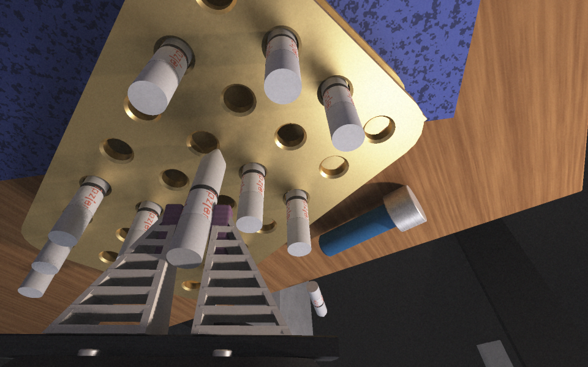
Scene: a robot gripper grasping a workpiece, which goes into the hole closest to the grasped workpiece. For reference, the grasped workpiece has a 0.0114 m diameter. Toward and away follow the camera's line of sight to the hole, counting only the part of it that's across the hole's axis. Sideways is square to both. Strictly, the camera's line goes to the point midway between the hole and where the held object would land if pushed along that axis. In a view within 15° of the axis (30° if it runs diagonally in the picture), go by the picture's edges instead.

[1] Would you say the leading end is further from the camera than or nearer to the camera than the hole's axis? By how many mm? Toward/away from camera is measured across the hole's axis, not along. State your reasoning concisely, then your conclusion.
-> Leading end at x=217, y=151, hole at x=203, y=144
Gap along the axis ≈ 1.1 mm
Pushed straight in, it lands at x=217, y=149
Its miss has a component of 1.4 px further from the camera
Scale that way ≈ 1.68 px/mm
Offset = 1.4 / 1.68 = 0.8 mm
Final answer: further, 0.8 mm

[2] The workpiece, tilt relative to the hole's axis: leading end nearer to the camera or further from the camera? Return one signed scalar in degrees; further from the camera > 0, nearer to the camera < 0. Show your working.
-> Leading end at x=217, y=151
50 mm back along its center line: x=192, y=232
If it were straight, that would be at x=197, y=235
The difference has a component of 1.7 px nearer to the camera
At about 1.76 px/mm, that's 1.7 / 1.76 = 1.0 mm
Its rear end leans asin(1.0 / 50) = 1° that way, so its leading end points further from the camera
Final answer: +1

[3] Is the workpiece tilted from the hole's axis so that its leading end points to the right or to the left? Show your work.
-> Leading end at x=217, y=151
50 mm back along its center line: x=192, y=232
If it were straight, that would be at x=197, y=235
The difference has a component of 5.8 px to the left
At about 2.92 px/mm, that's 5.8 / 2.92 = 2.0 mm
Its rear end leans asin(2.0 / 50) = 2° that way, so its leading end points to the right
Final answer: right
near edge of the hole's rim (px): x=205, y=133
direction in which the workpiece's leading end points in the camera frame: [-0.01, -0.65, 0.76]
